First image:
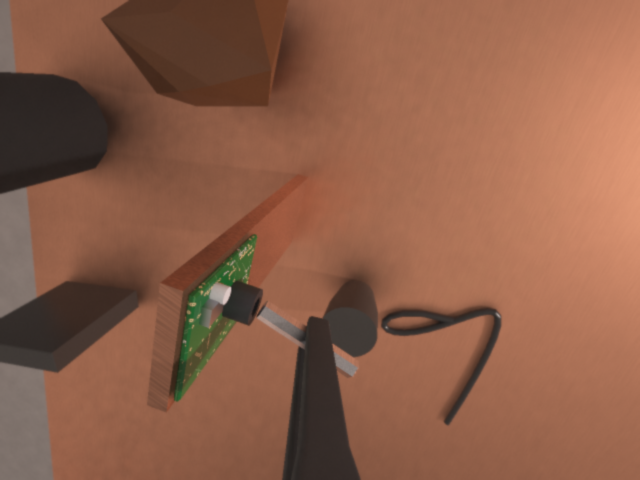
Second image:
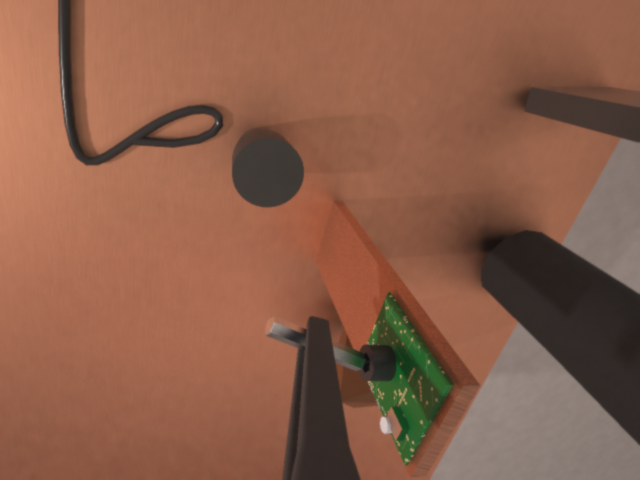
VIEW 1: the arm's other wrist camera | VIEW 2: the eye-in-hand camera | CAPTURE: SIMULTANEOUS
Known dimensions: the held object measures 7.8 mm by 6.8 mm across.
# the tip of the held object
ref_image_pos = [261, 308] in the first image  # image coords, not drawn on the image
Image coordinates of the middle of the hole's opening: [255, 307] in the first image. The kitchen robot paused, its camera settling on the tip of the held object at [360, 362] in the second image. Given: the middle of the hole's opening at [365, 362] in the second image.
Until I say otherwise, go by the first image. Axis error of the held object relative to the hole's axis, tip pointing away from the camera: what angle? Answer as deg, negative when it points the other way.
-15

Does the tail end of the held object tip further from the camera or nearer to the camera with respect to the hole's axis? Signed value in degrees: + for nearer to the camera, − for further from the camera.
-15

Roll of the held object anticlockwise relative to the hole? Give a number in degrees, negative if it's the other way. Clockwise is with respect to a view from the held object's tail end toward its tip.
0

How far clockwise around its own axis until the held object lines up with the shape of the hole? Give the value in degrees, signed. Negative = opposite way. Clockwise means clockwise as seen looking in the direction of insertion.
0
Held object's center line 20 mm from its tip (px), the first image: [304, 337]
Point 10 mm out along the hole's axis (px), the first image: [280, 315]
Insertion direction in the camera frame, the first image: [-0.95, -0.31, 0.08]
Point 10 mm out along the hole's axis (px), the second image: [343, 362]
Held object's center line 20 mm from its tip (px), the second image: [321, 346]
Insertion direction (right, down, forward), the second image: [0.94, 0.12, 0.33]
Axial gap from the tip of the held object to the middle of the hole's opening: 2.2 mm
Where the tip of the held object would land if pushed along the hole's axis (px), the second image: [365, 362]
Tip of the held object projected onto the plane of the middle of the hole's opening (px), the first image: [256, 306]

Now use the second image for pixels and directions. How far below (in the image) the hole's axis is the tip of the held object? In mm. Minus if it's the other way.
-0.1
